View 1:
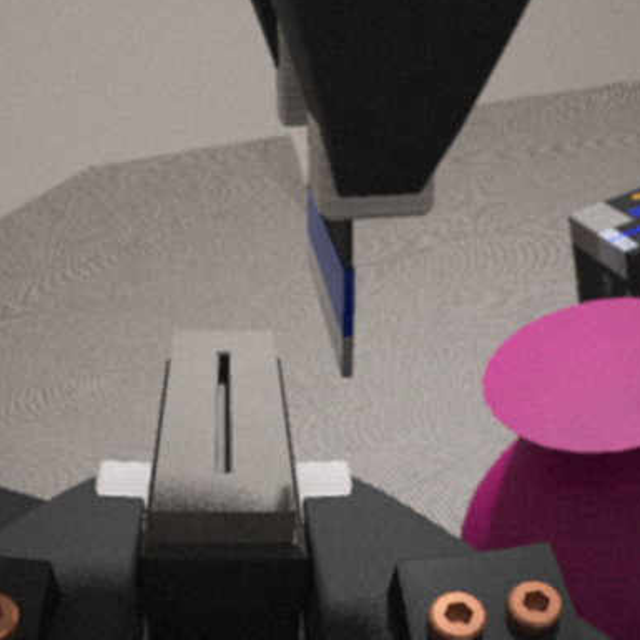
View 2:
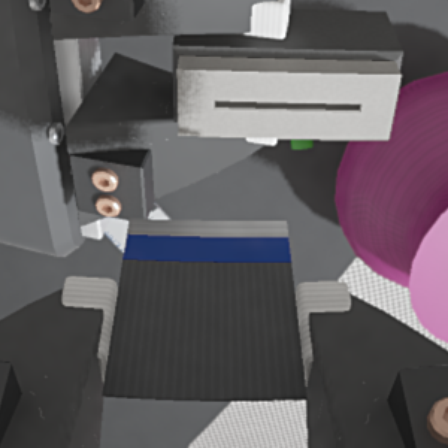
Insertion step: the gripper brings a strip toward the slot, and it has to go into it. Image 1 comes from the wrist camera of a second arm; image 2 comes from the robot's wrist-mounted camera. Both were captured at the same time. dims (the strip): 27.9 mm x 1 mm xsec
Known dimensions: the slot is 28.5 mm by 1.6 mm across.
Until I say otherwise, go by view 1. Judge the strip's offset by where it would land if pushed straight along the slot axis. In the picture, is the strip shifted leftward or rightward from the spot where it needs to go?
It's shifted rightward.
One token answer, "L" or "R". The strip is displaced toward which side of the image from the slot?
R
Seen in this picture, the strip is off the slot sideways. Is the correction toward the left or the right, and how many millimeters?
Toward the left, 11.6 mm
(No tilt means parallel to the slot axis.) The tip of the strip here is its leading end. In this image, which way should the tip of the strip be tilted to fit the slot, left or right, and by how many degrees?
Left, 3 degrees
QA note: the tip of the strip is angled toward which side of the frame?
Right
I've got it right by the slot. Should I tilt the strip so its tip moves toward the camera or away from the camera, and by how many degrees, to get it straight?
Tip away from the camera, 2°
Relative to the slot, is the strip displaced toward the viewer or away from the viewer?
Toward the viewer
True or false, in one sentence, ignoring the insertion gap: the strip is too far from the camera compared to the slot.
False, it is not too far from the camera.
